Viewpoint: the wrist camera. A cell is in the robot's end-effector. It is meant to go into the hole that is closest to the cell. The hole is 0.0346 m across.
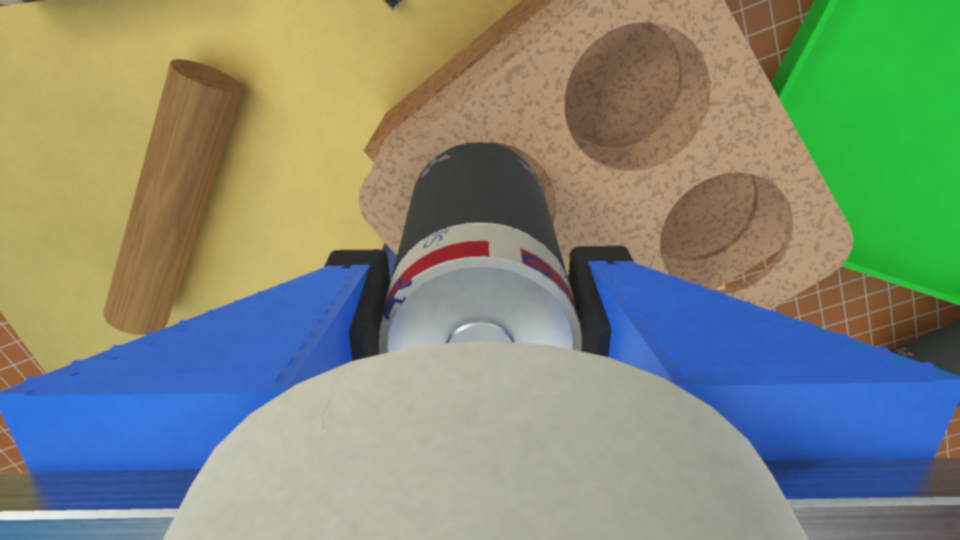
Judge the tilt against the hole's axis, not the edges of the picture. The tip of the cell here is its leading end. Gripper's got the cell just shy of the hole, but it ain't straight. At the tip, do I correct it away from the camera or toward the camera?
Away
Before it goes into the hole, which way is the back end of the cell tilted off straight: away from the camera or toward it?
The back end is tilted 2° away from the camera.
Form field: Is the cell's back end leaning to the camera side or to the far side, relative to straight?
The back end leans 2° to the far side.
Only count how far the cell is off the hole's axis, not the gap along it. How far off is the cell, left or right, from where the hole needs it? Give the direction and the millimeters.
2.6 mm left
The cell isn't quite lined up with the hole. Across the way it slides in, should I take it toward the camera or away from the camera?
away
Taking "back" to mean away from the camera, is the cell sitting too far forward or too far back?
too far forward
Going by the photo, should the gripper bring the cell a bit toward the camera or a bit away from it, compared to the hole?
A bit away from the camera, 2.4 mm.
